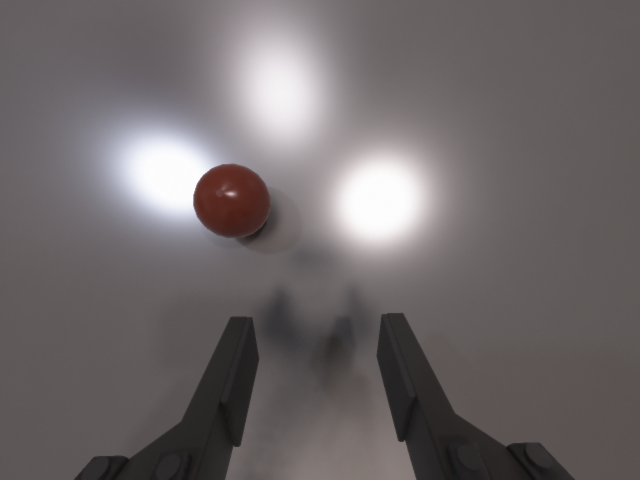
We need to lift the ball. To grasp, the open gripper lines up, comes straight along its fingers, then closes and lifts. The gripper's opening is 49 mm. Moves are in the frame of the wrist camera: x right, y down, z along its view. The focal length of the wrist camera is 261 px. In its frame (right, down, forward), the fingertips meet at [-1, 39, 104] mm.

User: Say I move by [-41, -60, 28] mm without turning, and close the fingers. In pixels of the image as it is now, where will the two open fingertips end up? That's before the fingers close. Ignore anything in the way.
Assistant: [188, 199] and [285, 197]

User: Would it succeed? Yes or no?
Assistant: Yes

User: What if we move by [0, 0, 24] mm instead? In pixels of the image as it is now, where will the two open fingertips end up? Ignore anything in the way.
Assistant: [268, 320] and [367, 317]

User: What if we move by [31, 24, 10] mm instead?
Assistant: [332, 383] and [443, 380]
